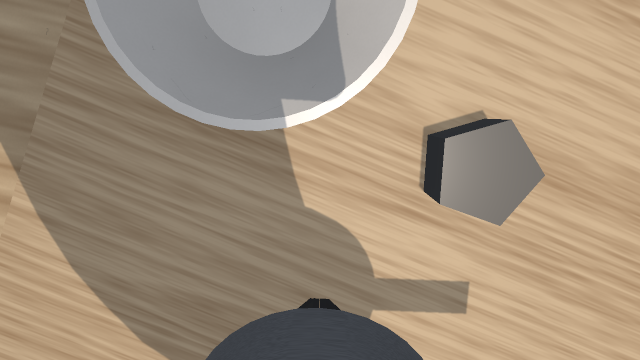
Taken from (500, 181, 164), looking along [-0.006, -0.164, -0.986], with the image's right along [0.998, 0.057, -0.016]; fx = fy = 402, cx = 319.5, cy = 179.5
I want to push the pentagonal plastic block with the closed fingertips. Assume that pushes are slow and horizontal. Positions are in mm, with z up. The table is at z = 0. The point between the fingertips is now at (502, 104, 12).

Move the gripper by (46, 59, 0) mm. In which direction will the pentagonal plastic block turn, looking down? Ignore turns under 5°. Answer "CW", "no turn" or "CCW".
CW
